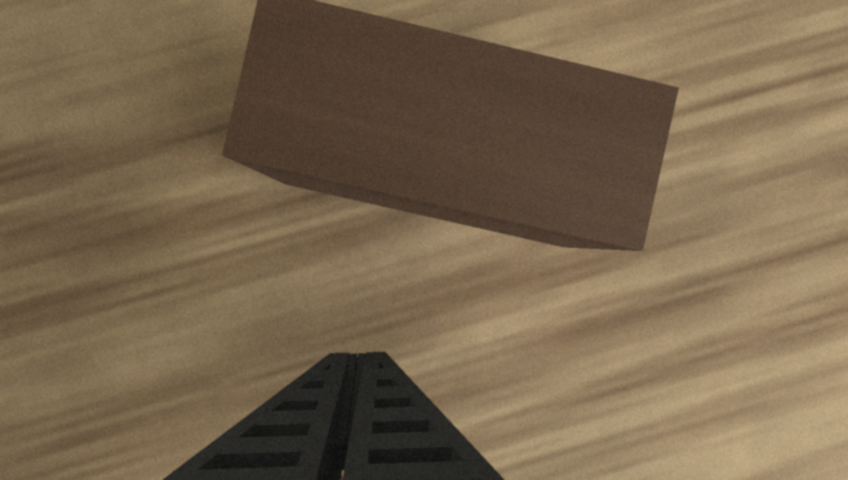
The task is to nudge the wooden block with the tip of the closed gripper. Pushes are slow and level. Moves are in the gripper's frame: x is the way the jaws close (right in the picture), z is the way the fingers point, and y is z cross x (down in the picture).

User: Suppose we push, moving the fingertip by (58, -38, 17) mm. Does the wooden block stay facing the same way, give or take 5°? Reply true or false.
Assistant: false
